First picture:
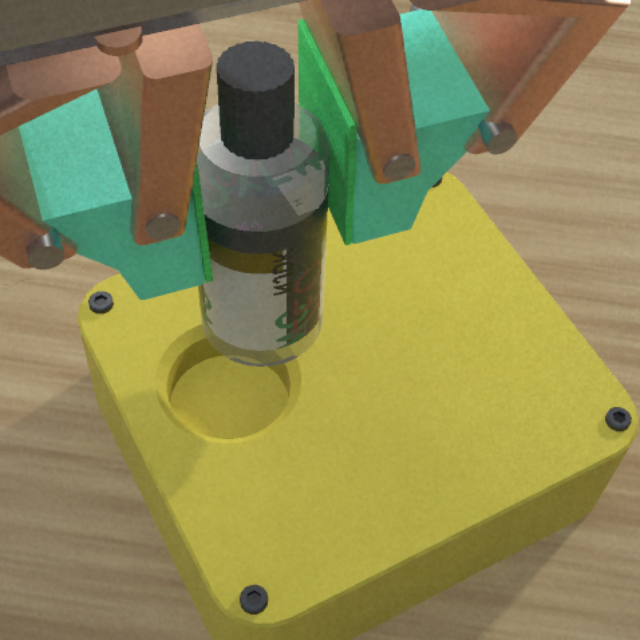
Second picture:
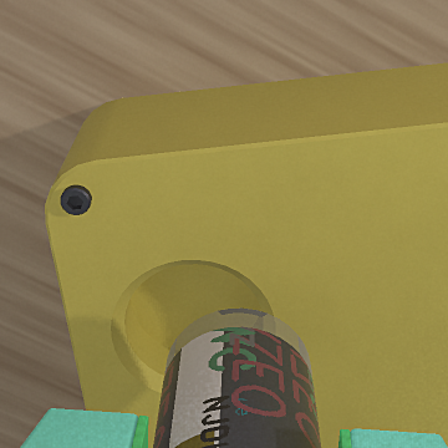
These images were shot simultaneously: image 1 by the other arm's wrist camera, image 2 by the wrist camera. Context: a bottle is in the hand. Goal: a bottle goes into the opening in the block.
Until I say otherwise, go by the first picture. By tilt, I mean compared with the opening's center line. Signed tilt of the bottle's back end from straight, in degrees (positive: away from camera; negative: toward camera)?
+3°
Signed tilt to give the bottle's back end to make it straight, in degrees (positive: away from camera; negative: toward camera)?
-3°
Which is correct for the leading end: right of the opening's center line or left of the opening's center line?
Right
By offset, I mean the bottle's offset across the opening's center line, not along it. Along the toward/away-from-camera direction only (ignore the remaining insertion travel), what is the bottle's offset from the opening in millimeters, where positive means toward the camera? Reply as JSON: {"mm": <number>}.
{"mm": -4.4}
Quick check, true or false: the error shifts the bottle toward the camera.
False
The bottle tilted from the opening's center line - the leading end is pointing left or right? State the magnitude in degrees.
1° right
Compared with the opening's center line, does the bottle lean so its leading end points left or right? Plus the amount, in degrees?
1° right
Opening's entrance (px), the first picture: (228, 379)
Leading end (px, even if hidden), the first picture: (262, 324)
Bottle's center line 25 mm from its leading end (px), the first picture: (259, 225)
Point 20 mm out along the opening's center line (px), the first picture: (226, 313)
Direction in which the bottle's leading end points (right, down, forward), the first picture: [-0.04, 0.61, 0.79]
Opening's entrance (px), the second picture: (193, 331)
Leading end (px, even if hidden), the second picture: (238, 363)
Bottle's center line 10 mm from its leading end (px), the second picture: (237, 410)
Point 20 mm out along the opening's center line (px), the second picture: (184, 425)
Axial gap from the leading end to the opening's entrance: 10.5 mm
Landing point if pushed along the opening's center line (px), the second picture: (238, 319)
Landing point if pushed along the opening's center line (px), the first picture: (262, 357)
